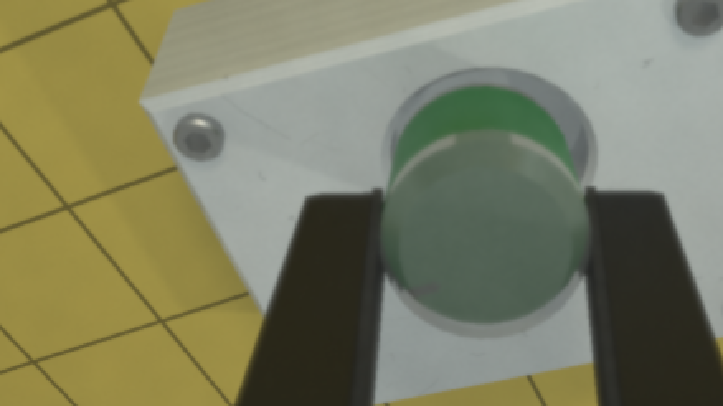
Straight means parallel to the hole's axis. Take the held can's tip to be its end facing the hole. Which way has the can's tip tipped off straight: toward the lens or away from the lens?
Away from the lens, by 19.5°.

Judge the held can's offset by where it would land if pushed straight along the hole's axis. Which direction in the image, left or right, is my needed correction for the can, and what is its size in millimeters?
Right, 1 mm

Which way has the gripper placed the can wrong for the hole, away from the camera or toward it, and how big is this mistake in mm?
Toward the camera, 2 mm.

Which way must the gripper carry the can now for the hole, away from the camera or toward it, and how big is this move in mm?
Away from the camera, 2 mm.
